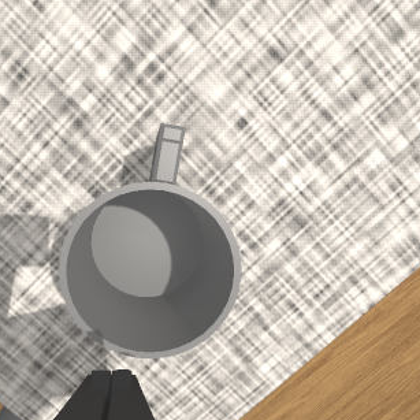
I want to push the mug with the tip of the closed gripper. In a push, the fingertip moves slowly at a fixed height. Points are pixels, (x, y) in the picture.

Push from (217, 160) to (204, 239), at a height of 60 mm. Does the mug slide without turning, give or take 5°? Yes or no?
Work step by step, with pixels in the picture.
In the picture, it goes mostly down.
The center of mass is at (149, 243). Projected to the push's height, it's at (150, 250).
The push's line passes right of the center of mass.
Pushing down, right of the center of mass, turns it clockwise.
Answer: No
